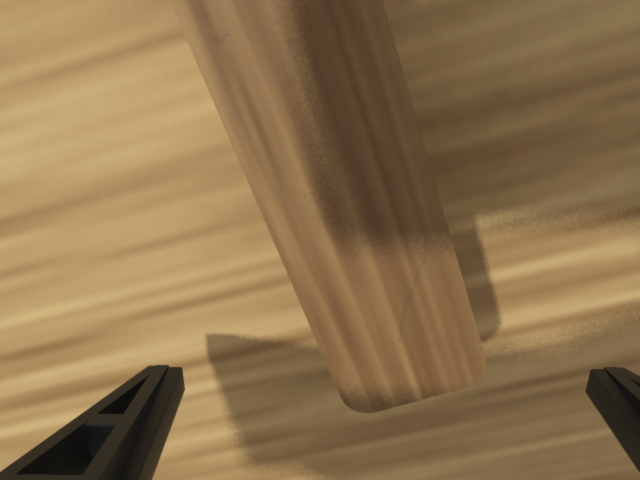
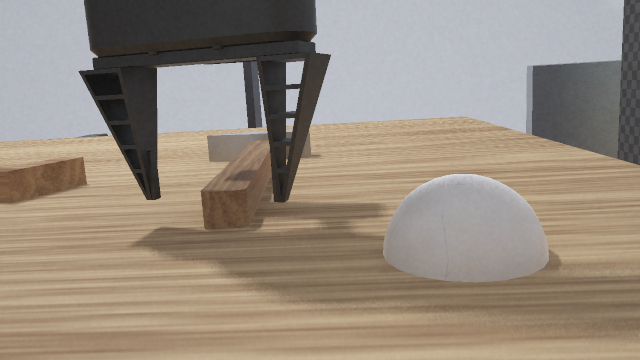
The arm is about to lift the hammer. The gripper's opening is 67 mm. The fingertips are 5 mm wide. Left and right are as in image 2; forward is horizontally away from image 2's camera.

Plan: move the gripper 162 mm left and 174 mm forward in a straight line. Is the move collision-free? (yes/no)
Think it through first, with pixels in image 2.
Path of the gripper's tip: (214, 200) to (60, 166)
Height above the table: 15 mm to 15 mm
After 22 mm, a finger hits the hammer at (246, 187).
Answer: no
